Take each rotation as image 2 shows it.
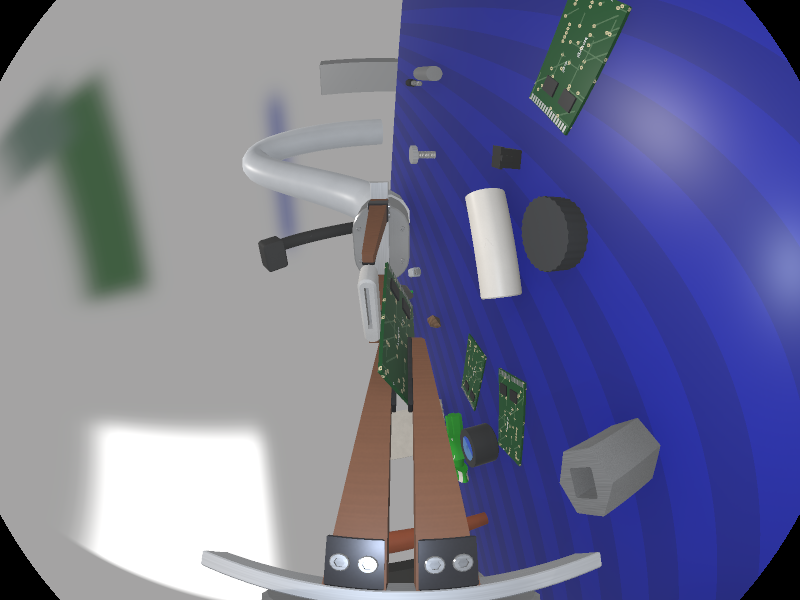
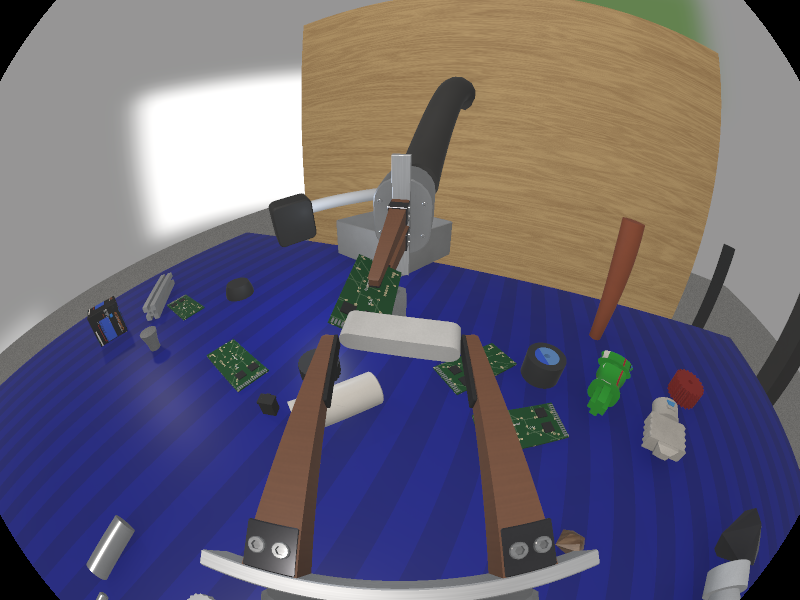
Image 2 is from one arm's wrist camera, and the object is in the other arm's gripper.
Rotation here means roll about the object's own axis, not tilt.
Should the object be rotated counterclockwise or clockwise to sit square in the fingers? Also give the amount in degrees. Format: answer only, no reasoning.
counterclockwise, 24°
